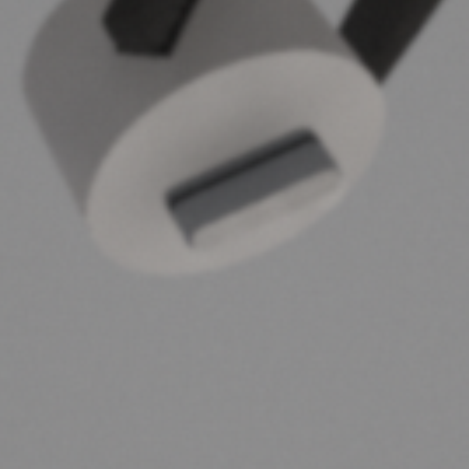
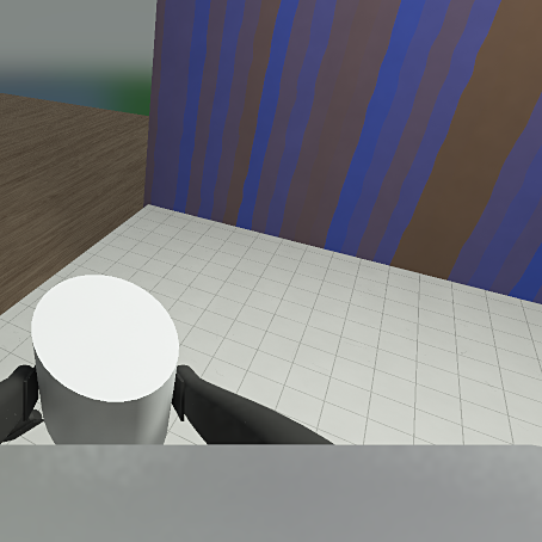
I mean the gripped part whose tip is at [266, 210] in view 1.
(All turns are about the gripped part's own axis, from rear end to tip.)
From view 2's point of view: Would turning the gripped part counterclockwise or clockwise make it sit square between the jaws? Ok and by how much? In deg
clockwise, 19°
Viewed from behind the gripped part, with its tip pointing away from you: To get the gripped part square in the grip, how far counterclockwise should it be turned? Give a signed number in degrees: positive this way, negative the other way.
-19
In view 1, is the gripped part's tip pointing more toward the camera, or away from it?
toward
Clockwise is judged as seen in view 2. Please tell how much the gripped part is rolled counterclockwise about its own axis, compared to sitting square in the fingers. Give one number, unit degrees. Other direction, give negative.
19
